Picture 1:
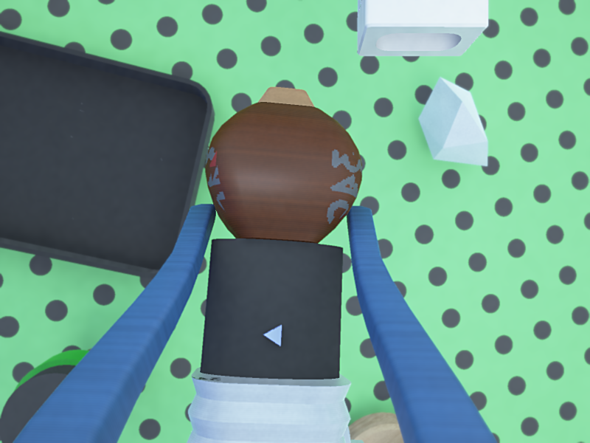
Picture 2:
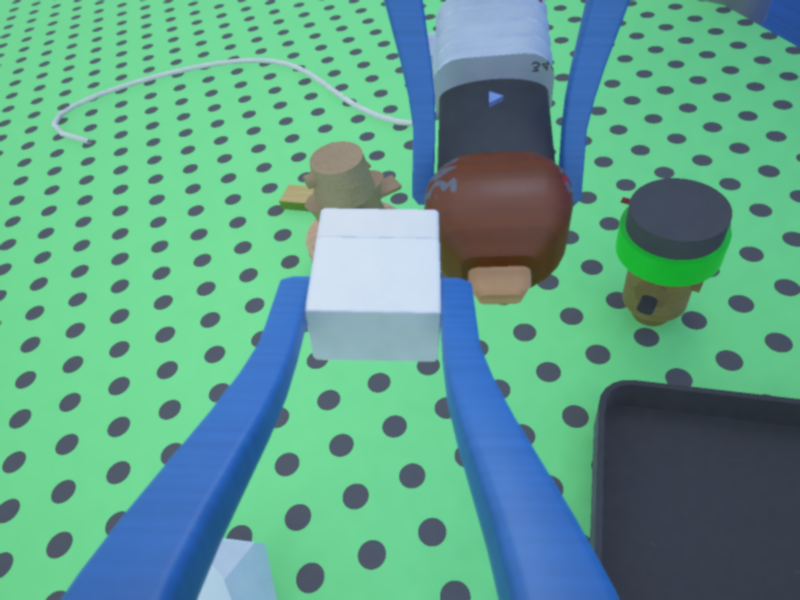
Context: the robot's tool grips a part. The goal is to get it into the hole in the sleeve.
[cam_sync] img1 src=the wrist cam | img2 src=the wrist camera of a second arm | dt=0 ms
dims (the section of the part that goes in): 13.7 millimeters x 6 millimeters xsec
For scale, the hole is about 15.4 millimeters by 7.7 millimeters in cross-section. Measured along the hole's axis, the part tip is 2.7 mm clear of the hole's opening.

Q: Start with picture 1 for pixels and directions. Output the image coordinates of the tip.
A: [286, 92]
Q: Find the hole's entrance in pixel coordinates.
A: [417, 42]
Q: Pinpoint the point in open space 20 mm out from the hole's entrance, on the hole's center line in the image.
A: [416, 148]
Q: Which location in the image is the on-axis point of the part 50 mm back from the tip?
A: [274, 306]
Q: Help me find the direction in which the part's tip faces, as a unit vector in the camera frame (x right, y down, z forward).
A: [0.05, -0.98, 0.20]
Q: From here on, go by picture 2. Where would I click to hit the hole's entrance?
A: [380, 235]
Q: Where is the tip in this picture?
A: [500, 299]
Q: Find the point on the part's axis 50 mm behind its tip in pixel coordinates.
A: [494, 133]
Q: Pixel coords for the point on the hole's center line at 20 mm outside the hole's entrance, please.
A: [384, 169]
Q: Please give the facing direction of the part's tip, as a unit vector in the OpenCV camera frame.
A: [-0.06, 0.86, -0.50]
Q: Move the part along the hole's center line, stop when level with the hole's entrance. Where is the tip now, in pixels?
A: [501, 309]
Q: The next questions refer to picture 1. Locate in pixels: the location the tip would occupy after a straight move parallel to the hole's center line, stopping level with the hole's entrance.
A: [287, 80]
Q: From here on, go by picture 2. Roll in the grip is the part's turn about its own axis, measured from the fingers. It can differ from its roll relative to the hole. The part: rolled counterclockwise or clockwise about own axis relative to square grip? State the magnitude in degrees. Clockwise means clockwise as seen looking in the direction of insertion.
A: Clockwise, 7°
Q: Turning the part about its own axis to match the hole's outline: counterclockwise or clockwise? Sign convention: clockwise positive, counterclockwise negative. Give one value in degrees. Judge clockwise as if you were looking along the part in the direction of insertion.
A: -7
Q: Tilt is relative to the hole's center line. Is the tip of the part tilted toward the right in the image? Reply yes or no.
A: no
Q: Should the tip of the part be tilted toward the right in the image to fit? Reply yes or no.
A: yes
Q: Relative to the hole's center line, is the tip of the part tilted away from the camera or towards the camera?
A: Away
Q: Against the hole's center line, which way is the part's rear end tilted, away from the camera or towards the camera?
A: Towards
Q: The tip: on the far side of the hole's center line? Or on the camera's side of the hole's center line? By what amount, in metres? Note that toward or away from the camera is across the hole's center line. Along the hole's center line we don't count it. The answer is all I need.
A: Far side, 0.0234 m
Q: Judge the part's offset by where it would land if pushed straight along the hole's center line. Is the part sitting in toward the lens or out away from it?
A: out
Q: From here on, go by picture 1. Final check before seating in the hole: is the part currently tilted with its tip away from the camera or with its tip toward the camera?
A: It is tilted with its tip 10° away from the camera.
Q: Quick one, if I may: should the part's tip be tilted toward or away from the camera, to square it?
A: Toward
